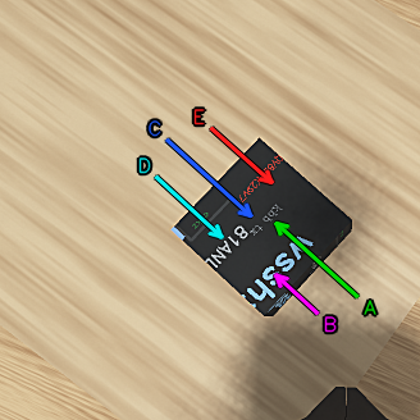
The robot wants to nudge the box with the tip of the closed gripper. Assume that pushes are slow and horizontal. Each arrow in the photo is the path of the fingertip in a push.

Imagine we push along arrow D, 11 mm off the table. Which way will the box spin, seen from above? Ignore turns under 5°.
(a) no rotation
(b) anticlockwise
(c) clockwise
b
